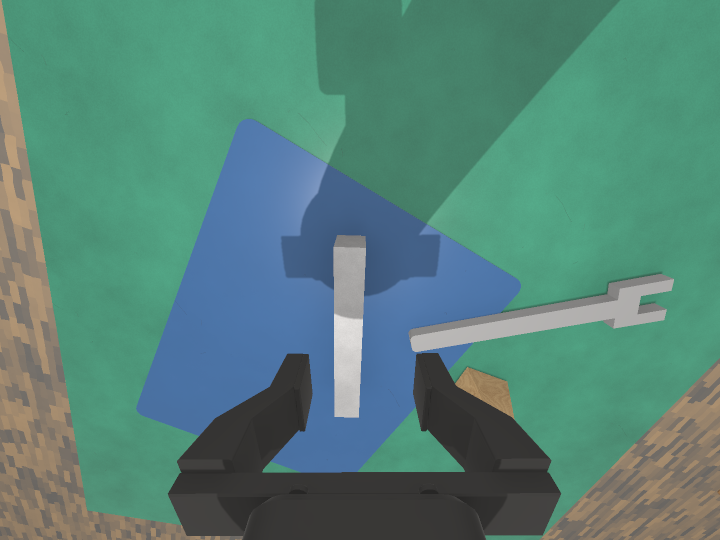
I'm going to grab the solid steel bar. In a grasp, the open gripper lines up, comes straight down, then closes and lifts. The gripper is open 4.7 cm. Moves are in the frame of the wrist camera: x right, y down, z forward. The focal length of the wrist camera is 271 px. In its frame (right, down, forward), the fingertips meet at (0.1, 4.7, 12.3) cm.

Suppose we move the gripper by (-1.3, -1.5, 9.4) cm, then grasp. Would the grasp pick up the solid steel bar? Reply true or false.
true
